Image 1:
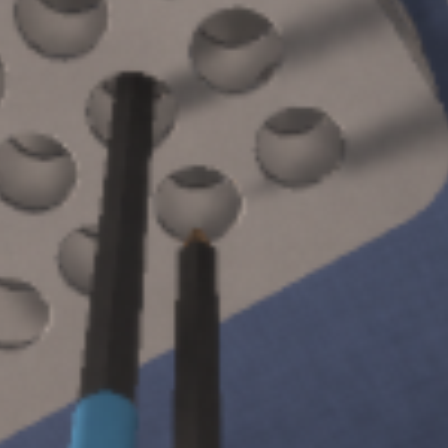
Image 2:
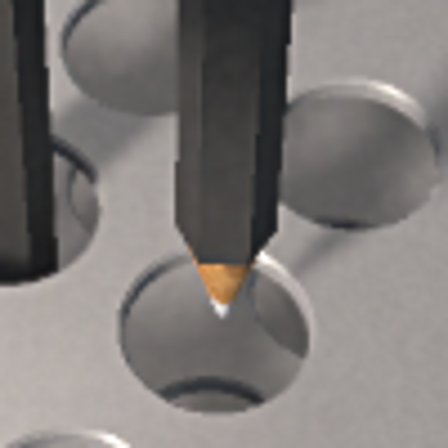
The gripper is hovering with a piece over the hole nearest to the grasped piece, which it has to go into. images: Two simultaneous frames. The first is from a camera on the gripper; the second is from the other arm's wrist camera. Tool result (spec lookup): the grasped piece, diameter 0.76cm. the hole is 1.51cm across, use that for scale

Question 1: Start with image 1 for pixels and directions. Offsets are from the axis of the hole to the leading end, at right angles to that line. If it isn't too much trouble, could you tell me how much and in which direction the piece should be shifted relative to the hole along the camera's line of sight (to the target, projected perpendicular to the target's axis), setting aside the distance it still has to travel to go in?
1.4 mm toward the camera
